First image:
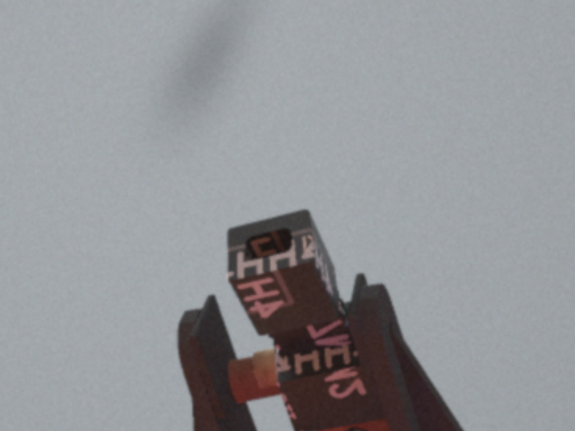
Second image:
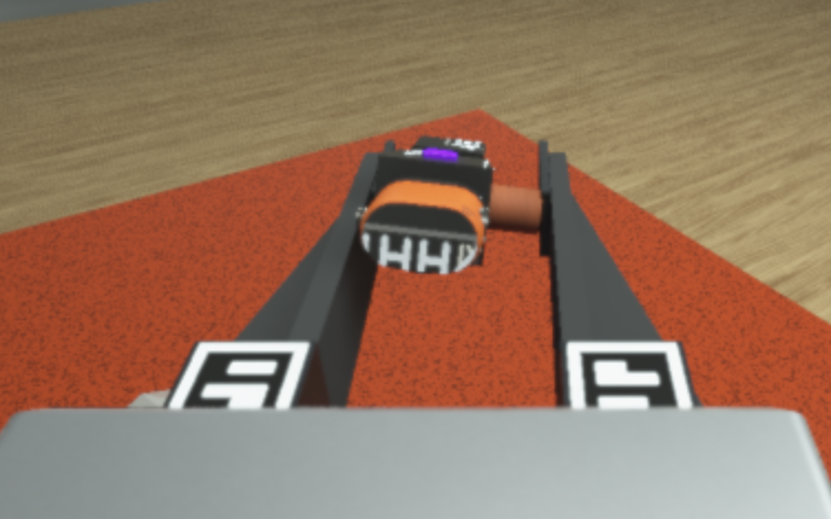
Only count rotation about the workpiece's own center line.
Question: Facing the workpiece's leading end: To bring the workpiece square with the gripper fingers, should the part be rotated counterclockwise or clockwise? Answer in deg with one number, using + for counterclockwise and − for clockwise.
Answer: -7

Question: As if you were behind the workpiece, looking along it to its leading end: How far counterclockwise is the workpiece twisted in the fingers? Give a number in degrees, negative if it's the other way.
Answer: -7

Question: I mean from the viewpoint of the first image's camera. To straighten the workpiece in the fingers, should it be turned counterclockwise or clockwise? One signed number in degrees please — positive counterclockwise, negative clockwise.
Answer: -7
